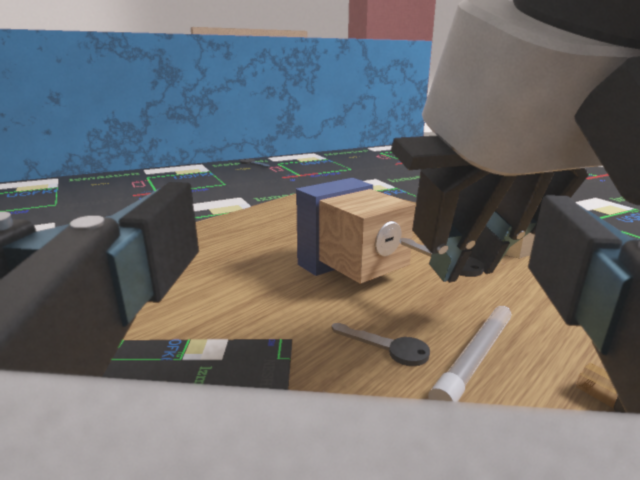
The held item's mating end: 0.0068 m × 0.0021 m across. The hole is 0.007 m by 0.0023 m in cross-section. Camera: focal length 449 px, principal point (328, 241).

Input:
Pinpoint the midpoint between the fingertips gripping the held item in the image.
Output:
(461, 267)
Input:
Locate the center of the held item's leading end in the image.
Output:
(400, 239)
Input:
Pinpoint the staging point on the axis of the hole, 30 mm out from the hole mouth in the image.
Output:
(430, 257)
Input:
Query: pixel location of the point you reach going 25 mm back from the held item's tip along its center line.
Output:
(437, 254)
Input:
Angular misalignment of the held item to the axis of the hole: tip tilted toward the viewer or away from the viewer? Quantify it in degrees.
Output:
toward, 4°
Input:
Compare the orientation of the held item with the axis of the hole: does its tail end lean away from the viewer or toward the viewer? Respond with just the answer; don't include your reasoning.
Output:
away
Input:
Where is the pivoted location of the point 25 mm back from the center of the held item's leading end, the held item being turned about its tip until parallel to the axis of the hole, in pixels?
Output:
(436, 254)
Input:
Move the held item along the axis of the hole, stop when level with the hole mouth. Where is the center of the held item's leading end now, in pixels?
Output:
(394, 236)
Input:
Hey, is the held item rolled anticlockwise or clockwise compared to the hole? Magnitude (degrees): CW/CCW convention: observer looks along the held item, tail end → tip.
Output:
Hard to tell from this view: probably between 18° clockwise and 13° anticlockwise. A closer look or another angle would help.
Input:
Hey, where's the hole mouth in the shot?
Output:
(389, 239)
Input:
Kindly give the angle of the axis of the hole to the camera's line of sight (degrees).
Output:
50°
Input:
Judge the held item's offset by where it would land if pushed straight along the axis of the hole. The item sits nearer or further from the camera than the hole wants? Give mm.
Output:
Further, 3 mm.
